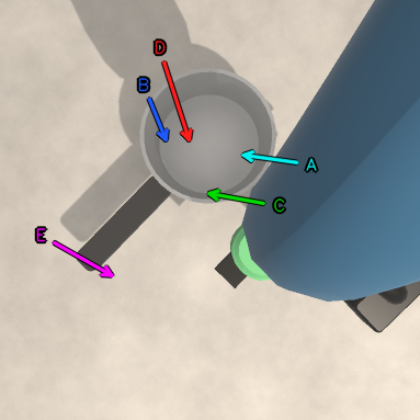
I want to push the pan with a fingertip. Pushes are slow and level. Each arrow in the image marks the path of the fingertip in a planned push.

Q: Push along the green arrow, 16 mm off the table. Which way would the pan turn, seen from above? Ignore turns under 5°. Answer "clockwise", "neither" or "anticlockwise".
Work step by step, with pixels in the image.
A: The push goes from [263, 203] to [209, 193].
In the image, it goes mostly left.
The center of mass is at [203, 146].
The push's line passes below the center of mass.
Pushing left, below the center of mass, turns it clockwise.
Answer: clockwise
